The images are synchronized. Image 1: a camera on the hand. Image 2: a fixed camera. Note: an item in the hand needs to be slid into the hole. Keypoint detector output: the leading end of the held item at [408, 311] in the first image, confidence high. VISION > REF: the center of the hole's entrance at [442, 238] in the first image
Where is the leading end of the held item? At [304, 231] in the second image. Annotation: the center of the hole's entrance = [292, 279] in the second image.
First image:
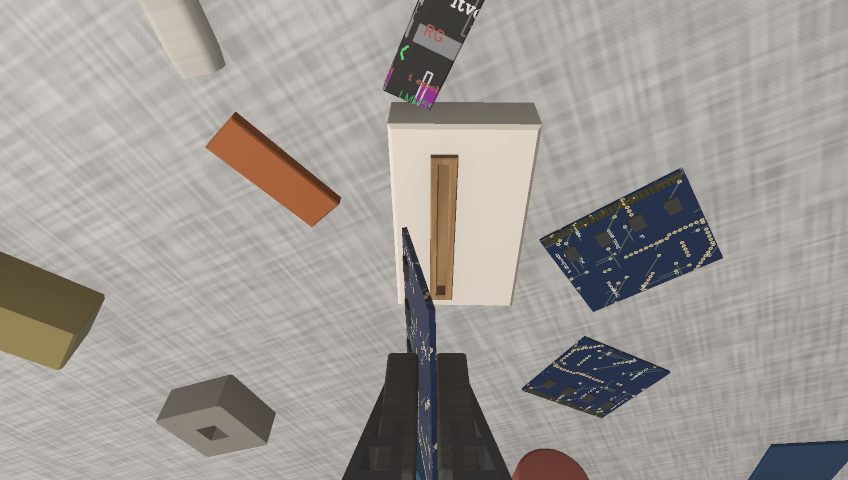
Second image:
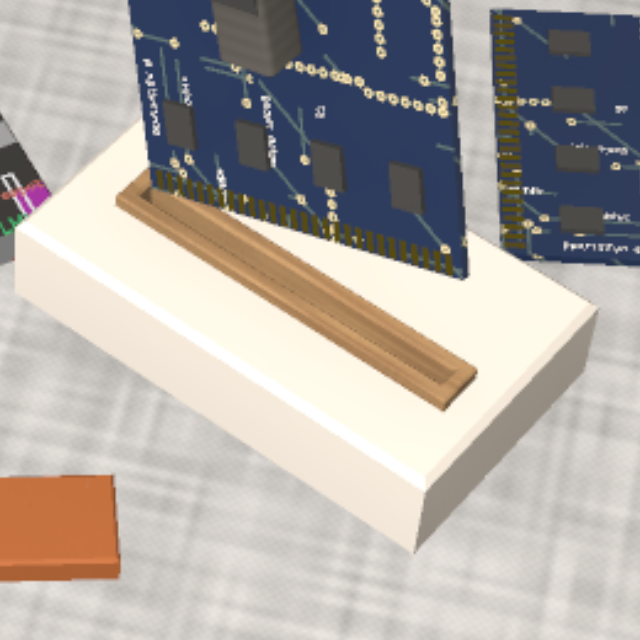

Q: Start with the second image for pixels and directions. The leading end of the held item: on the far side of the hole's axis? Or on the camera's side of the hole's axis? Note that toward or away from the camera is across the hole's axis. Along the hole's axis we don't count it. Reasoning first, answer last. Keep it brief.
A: The second image: leading end at [304, 231], hole at [292, 279]
The first image: leading end at [408, 311], hole at [442, 238]
Let g be the gap along the axis, d the offset away from the second image's camera, and s the offset to the right in the second image
s ≈ 0.9 mm
In the second image it looks 7.4 mm out along the axis: 0.64 g + 0.76 d = 7.4
In the first image it looks 23.8 mm out along the axis: 0.63 g - 0.39 d + 0.67 s = 23.8
Solving: g = 28.2 mm, d = -14.0 mm
Answer: Camera's side
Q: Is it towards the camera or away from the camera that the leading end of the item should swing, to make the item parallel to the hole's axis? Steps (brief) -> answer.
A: If it were straight, the item would be seen about 41° from end-on
It's seen about 60° from end-on
Its rear end leans 60 - 41 = 19° away from the camera, so its leading end points towards the camera
Answer: Away
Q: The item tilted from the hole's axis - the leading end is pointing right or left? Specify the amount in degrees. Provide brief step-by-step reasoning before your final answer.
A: Leading end at [304, 231]
20 mm back along its center line: [292, 114]
If it were straight, that would be at [315, 141]
The difference has a component of 26.3 px left
At about 6.86 px/mm, that's 26.3 / 6.86 = 3.8 mm
Its rear end leans asin(3.8 / 20) = 11° that way, so its leading end points right
Answer: Right, 11 degrees
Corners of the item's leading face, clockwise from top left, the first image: [401, 230], [407, 229], [413, 382], [408, 382]
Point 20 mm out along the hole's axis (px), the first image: [443, 276]
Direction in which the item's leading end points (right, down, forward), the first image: [-0.15, -0.35, 0.93]
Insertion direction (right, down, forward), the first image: [0.02, -0.64, 0.77]
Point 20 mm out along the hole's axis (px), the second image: [302, 196]
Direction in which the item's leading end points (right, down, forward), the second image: [0.14, 0.86, 0.49]
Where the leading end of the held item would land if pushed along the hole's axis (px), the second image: [290, 347]
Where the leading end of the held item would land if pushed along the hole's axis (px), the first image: [411, 254]
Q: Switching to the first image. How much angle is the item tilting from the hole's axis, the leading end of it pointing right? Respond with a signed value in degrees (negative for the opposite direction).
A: -9
